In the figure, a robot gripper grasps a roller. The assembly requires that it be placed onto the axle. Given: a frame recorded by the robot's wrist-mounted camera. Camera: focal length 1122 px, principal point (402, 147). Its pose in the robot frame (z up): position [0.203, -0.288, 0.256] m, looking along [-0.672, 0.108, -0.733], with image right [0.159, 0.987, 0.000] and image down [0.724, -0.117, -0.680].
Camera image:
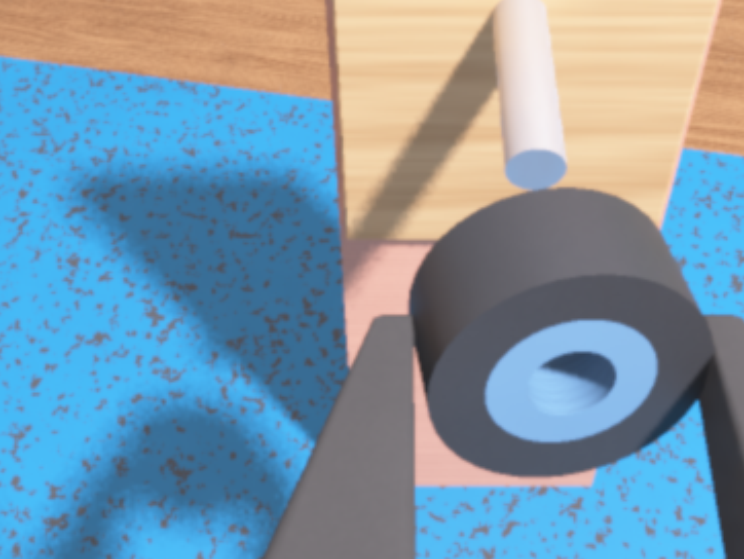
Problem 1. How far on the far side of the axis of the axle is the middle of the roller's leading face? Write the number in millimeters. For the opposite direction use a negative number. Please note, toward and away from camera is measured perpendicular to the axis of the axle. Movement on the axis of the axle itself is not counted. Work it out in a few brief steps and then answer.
Leading end at (538, 288), axle at (535, 169)
Gap along the axis ≈ 21.5 mm
Pushed straight on, it lands at (525, 157)
Its miss has a component of 13.5 px to the near side
Scale that way ≈ 4.95 px/mm
Offset = 13.5 / 4.95 = 2.7 mm
Answer: -2.7
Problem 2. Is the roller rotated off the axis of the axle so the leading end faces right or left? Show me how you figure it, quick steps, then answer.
Leading end at (538, 288)
10 mm back along its center line: (559, 348)
If it were straight, that would be at (545, 359)
The difference has a component of 14.9 px right
At about 8.82 px/mm, that's 14.9 / 8.82 = 1.7 mm
Its back end leans asin(1.7 / 10) = 10° that way, so its leading end points left
Answer: Left
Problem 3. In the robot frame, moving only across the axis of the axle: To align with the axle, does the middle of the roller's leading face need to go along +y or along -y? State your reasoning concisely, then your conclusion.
Move right ≈ 1.2 mm, along [0.16, 0.98, 0.15]
Move to the far side ≈ 2.7 mm, along [0.02, 0.15, -0.99]
y: 1.2 × 0.98 + 2.7 × 0.15 = 1.6 mm
Answer: +y
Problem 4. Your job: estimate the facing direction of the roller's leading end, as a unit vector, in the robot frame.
[-0.98, 0.02, -0.19]
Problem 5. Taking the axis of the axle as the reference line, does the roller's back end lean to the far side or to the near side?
Near side
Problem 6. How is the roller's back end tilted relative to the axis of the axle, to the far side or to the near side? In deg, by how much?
10° to the near side
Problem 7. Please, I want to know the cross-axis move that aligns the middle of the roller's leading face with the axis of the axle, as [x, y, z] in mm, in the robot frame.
[0.3, 1.6, -2.5]
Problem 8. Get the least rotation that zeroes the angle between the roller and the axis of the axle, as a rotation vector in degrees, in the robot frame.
[2, 11, -8]
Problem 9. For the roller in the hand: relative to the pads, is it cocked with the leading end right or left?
Left
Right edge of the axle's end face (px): (566, 166)
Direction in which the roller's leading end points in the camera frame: [-0.14, -0.58, 0.80]
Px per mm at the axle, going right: 7.4
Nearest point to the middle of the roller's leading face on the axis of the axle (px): (549, 300)
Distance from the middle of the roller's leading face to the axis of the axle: 3.0 mm
